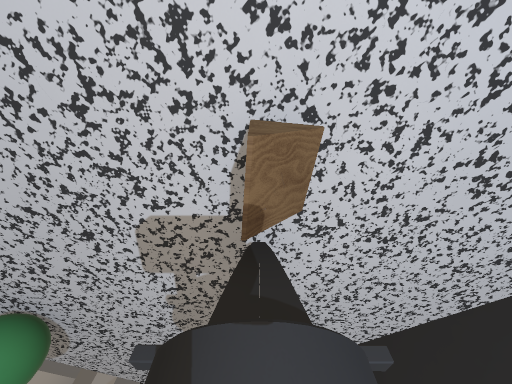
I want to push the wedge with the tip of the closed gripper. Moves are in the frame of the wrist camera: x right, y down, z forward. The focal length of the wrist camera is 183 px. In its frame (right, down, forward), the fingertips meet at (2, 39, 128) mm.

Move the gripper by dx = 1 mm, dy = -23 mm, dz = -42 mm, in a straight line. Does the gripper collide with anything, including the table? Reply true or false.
true

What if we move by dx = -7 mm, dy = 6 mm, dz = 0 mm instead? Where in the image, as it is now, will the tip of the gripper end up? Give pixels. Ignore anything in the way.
(249, 257)

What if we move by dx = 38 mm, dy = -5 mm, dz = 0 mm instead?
(313, 241)

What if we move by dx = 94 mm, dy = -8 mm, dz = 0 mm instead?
(393, 236)
